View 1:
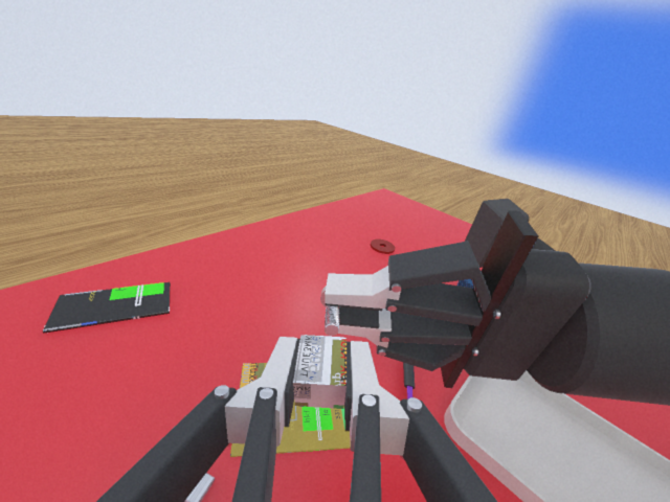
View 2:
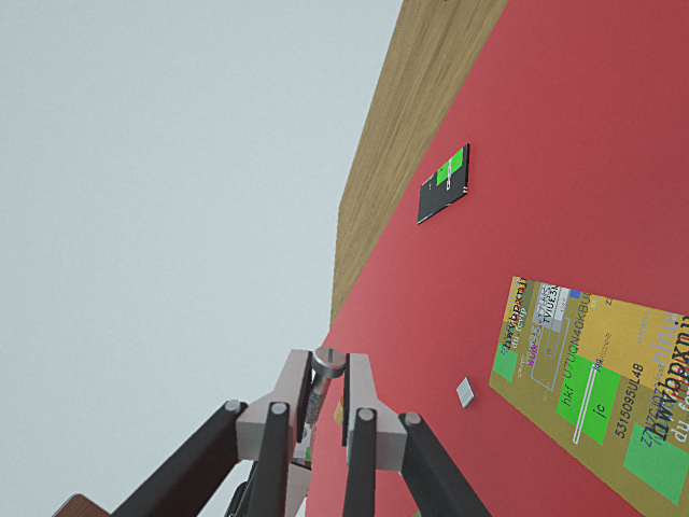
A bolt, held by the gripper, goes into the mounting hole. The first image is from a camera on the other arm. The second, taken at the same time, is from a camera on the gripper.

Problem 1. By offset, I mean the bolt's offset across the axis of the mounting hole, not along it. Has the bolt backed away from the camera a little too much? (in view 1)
Yes
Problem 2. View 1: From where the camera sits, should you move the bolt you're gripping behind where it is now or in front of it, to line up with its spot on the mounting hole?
In front
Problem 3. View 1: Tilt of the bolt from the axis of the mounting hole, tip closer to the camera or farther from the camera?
Closer
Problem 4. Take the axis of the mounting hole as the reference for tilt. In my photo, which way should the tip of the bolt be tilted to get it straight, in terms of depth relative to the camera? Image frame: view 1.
Away from the camera
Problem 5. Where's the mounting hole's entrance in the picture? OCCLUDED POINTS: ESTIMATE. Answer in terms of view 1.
(320, 345)
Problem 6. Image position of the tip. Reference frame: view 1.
(331, 330)
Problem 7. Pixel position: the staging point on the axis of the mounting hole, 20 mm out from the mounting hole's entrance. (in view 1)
(323, 313)
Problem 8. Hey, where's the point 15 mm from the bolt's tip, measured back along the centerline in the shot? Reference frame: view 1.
(332, 312)
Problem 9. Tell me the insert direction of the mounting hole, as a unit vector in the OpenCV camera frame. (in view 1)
[-0.05, 0.57, -0.82]
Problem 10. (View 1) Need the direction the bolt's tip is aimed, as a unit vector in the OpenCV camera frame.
[-0.03, 0.42, -0.91]
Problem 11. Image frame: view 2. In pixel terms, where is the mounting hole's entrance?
(297, 432)
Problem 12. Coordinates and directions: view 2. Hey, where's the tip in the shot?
(309, 418)
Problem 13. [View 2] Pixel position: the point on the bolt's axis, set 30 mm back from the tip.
(328, 362)
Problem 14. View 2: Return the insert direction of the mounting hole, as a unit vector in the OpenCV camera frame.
[-0.13, 0.96, 0.26]
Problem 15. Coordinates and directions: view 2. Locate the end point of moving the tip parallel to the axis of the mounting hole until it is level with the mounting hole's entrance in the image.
(306, 441)
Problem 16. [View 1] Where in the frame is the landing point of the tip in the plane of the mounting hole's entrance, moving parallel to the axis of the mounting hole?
(330, 352)
